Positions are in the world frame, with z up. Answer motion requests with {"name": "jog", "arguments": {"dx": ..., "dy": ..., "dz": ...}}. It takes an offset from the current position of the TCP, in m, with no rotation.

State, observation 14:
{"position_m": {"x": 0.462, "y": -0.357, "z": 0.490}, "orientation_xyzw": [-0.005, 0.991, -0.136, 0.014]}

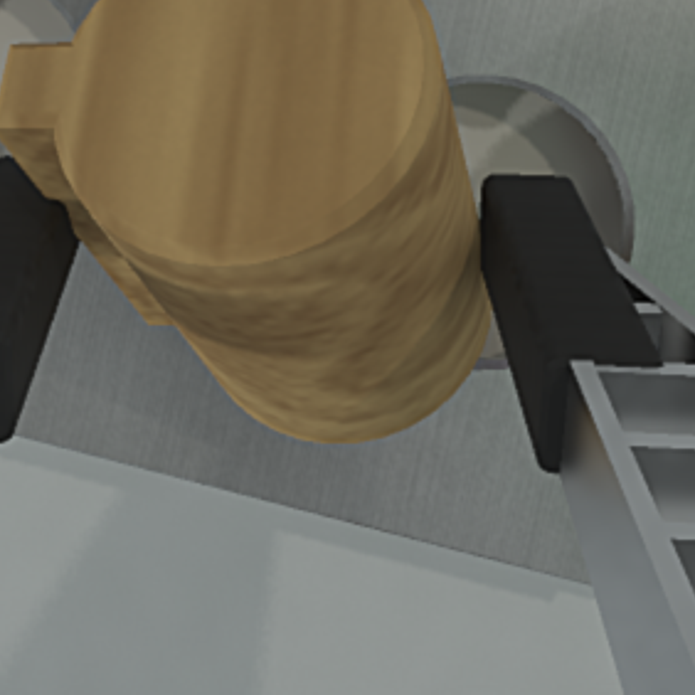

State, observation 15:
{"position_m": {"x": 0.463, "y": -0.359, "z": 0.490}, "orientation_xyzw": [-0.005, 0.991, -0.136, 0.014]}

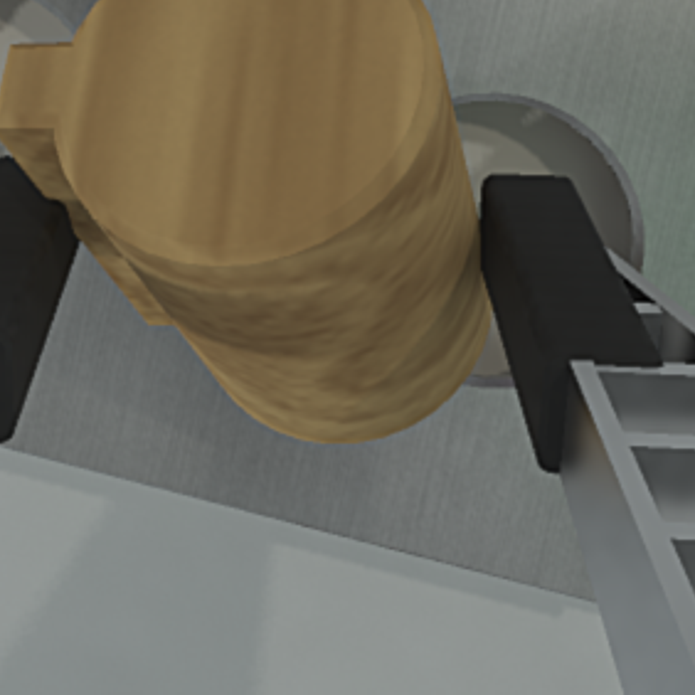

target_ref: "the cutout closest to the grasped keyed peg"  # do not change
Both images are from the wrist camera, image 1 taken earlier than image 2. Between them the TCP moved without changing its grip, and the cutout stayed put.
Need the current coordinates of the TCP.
{"x": 0.463, "y": -0.359, "z": 0.490}
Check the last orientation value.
[-0.005, 0.991, -0.136, 0.014]
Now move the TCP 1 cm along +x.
{"name": "jog", "arguments": {"dx": 0.010, "dy": 0.000, "dz": 0.000}}
